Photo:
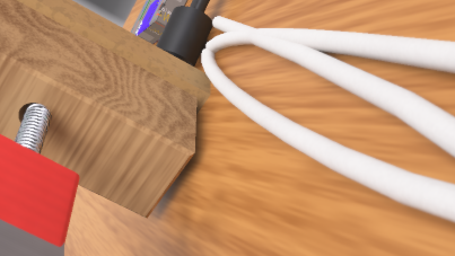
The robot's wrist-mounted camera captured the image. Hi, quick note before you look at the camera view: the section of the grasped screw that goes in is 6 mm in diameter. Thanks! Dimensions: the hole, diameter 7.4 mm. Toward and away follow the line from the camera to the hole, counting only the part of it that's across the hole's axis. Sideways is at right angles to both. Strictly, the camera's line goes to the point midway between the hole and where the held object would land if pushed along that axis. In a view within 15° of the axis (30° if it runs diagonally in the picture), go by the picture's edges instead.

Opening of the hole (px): (34, 116)
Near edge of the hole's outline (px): (40, 103)
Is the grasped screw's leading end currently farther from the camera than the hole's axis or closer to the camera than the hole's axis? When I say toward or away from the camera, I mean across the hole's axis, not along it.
Closer
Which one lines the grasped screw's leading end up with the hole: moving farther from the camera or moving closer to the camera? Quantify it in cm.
0.12 cm farther
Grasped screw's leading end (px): (39, 114)
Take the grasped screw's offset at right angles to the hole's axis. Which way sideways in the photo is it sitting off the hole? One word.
right
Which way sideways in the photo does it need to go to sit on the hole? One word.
left
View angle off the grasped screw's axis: 34 degrees
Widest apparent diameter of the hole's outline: 33 px
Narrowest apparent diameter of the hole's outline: 27 px
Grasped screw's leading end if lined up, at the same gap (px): (34, 117)
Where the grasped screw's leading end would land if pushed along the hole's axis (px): (39, 113)
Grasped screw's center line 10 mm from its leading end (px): (30, 139)
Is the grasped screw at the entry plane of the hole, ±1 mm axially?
Yes
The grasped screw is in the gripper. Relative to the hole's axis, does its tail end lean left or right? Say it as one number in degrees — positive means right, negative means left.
2
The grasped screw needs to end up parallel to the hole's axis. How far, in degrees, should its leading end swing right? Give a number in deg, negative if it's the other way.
2
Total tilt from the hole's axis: 2 degrees
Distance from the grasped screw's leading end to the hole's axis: 0.14 cm
